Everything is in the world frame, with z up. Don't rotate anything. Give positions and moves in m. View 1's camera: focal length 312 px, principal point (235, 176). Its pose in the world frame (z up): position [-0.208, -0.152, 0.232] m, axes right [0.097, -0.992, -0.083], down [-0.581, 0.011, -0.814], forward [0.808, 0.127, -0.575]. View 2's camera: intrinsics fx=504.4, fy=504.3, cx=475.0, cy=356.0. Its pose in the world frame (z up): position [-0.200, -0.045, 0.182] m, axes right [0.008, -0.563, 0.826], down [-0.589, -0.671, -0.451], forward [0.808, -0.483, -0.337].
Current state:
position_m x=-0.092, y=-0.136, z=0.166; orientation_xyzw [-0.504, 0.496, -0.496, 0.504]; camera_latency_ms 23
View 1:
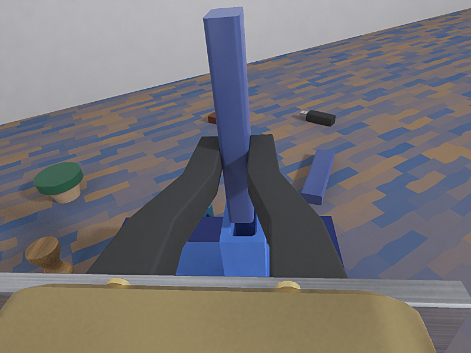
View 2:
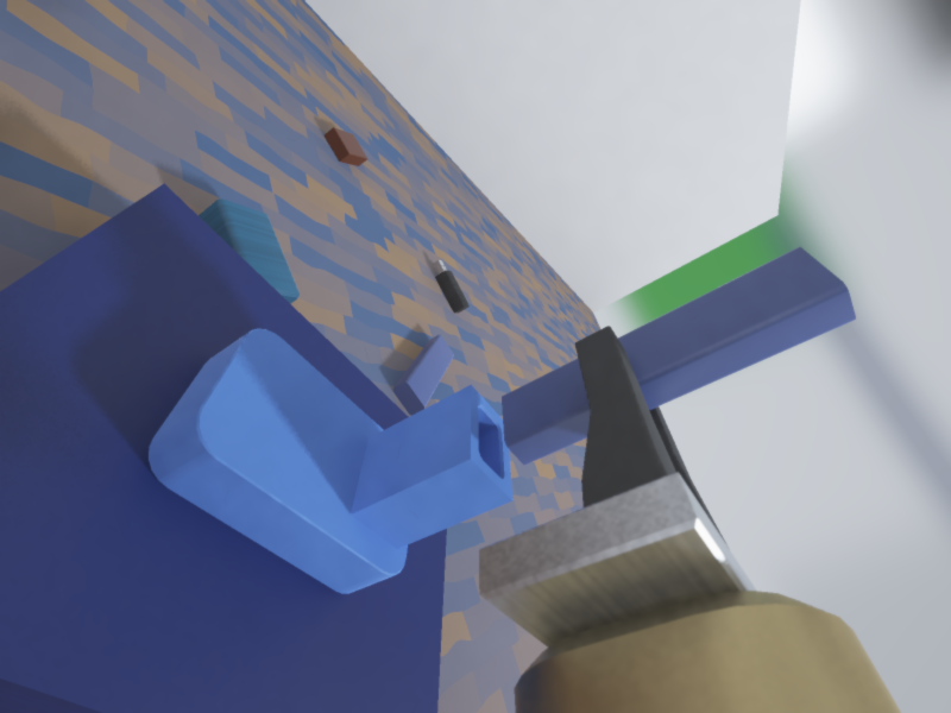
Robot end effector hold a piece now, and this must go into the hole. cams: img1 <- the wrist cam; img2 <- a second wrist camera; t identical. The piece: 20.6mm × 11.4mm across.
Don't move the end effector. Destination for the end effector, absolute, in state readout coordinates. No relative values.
x=-0.092, y=-0.136, z=0.166
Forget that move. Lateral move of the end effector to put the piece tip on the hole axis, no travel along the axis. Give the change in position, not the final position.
x=0.000, y=0.000, z=0.000
